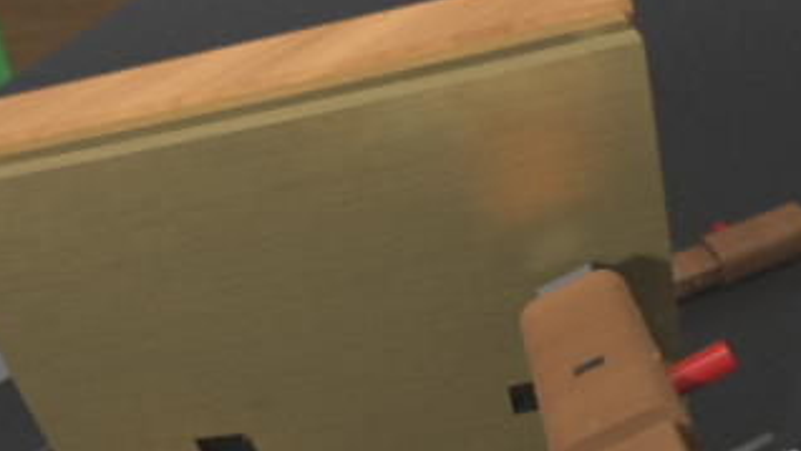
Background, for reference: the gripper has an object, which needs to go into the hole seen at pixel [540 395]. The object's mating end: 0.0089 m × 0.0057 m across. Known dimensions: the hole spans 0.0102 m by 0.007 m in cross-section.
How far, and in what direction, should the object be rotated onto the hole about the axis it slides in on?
15.0 degrees clockwise
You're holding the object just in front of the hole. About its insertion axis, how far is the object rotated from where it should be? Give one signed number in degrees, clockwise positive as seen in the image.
-15.0°
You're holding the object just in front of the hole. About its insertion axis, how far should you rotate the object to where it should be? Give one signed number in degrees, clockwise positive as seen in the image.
+15.0°
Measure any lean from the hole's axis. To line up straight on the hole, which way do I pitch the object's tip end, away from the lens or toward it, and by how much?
Toward the lens, 6.1°
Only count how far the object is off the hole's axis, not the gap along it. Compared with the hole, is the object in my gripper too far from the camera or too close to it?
It's too close to the camera.
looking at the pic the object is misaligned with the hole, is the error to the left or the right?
to the right
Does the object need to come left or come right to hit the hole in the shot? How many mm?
Left, 8.7 mm
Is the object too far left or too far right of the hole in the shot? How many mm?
Right, 8.7 mm
